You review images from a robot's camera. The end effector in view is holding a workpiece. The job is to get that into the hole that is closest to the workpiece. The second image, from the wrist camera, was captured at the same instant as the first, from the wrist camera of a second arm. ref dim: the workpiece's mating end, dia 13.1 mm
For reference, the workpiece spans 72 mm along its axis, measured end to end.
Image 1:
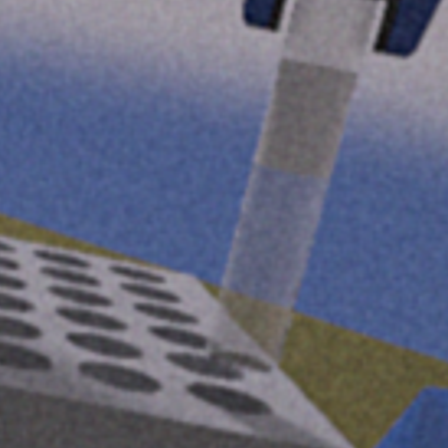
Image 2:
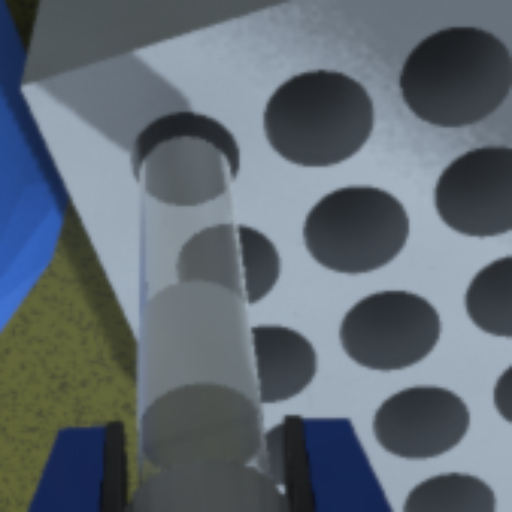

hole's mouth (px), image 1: (229, 398)
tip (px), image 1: (240, 361)
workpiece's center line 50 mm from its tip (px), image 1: (313, 87)
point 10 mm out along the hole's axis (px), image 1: (243, 348)
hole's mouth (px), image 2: (185, 160)
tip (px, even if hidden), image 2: (184, 173)
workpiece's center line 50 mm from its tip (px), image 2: (199, 409)
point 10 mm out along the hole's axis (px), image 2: (186, 196)
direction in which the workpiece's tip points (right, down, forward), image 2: [-0.03, -0.43, 0.90]
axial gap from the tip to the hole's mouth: 8.1 mm
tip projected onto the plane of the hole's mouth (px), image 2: (184, 145)
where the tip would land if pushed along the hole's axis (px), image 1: (228, 402)

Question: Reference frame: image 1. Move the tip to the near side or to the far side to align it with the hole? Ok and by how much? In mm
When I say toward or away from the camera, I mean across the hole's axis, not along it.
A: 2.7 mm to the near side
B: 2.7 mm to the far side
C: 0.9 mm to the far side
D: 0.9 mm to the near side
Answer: B

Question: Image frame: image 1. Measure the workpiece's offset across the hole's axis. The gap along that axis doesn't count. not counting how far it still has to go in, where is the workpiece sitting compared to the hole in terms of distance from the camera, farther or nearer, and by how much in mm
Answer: nearer, 2.7 mm

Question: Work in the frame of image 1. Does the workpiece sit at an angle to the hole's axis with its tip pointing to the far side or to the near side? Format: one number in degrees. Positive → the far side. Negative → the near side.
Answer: 1

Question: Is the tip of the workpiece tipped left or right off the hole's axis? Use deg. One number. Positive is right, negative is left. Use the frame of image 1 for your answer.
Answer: 1

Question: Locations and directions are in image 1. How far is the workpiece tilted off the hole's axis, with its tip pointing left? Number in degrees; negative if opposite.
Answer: -1
